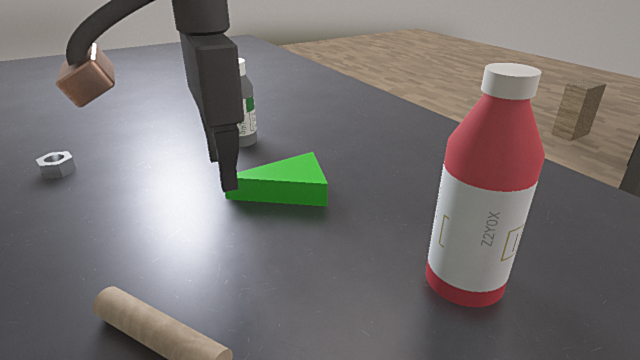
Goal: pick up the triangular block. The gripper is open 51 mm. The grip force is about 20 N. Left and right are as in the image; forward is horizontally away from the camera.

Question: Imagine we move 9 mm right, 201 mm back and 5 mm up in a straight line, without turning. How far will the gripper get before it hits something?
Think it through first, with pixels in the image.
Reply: Path of the gripper's tip: [223, 173] to [161, 354]
Height above the table: 36 mm to 41 mm
Nothing is in the way.
Answer: All the way
